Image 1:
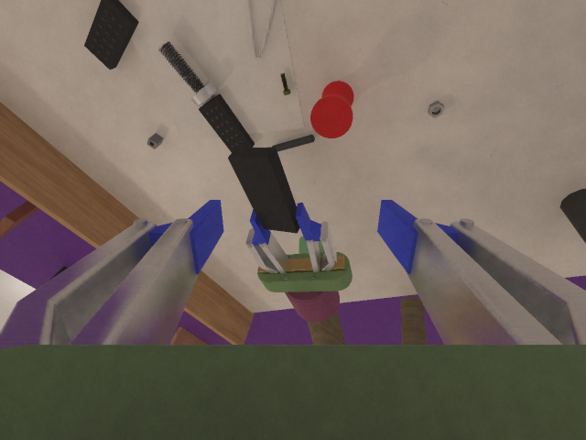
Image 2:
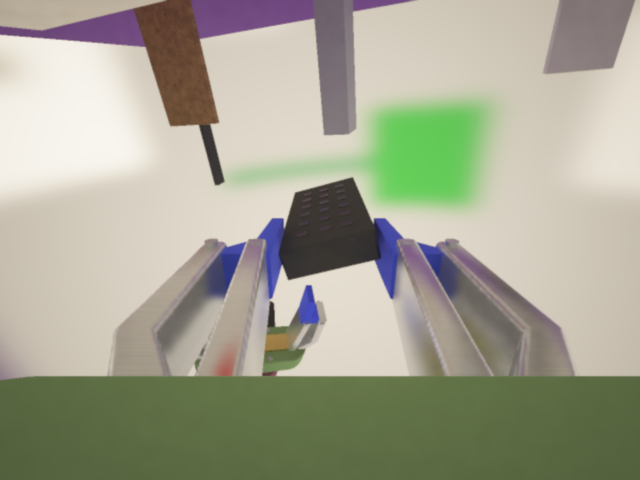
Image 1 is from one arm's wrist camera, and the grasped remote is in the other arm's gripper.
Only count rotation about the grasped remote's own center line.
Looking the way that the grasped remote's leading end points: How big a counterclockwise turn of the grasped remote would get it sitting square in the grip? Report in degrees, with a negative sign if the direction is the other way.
-15

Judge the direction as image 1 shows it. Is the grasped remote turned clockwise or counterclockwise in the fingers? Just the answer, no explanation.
Clockwise
